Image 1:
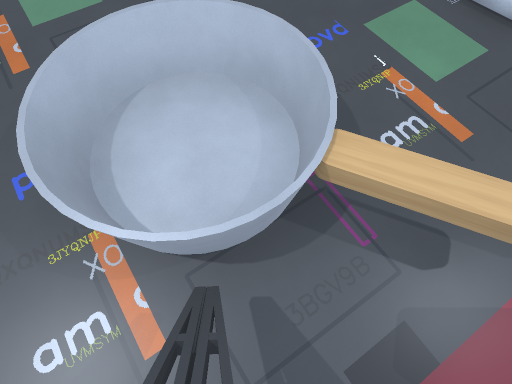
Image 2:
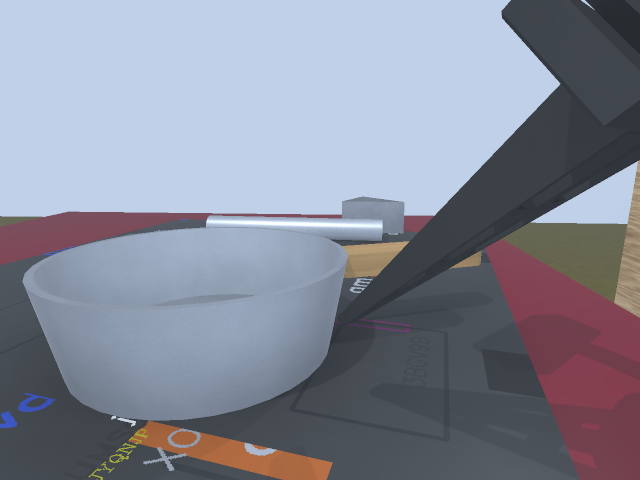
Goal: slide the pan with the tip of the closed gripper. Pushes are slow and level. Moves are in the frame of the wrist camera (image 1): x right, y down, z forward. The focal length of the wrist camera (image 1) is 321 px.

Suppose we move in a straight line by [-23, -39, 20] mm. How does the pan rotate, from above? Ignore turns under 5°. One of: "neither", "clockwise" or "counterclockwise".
clockwise

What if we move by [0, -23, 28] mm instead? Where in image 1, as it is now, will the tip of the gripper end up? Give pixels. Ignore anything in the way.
[216, 225]

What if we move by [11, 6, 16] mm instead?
[237, 293]

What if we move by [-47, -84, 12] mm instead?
[103, 89]

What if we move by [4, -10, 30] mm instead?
[224, 250]
